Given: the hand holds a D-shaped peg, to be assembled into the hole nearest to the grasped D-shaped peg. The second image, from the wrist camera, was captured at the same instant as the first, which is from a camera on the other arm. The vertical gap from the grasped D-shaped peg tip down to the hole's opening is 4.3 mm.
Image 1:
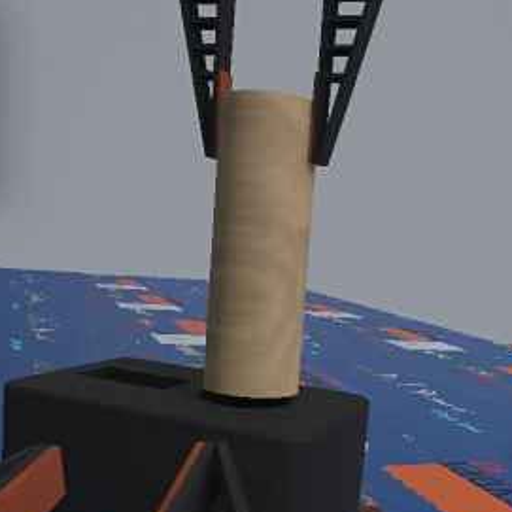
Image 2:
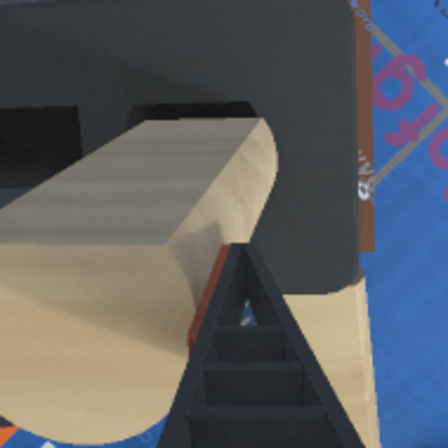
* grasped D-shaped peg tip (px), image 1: (250, 388)
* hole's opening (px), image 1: (245, 396)
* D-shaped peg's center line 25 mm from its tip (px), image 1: (255, 322)
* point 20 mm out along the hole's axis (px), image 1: (248, 345)
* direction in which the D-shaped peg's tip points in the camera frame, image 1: [-0.08, 0.99, 0.11]
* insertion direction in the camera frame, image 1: [-0.09, 0.98, 0.15]
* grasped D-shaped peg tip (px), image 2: (205, 159)
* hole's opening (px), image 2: (192, 143)
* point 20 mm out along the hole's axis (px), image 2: (178, 162)
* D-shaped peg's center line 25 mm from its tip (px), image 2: (184, 182)
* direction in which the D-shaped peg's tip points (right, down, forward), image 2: [0.03, -0.17, 0.98]
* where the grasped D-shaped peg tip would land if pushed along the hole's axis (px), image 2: (208, 155)
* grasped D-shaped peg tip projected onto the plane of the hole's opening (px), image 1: (250, 399)
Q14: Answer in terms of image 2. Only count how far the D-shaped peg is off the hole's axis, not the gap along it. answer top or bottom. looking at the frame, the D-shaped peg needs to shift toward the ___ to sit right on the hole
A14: top
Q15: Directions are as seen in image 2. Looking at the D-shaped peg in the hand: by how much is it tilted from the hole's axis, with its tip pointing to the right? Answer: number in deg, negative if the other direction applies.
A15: 1
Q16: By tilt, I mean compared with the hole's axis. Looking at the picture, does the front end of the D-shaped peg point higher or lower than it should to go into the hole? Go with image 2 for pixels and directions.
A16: lower
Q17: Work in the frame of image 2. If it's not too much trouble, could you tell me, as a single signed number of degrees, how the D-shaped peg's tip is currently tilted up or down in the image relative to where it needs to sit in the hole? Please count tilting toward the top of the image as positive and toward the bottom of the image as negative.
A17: -2°
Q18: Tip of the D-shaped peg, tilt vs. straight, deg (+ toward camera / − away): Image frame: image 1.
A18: 3°
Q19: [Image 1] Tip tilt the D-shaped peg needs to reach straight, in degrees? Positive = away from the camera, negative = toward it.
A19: +3°
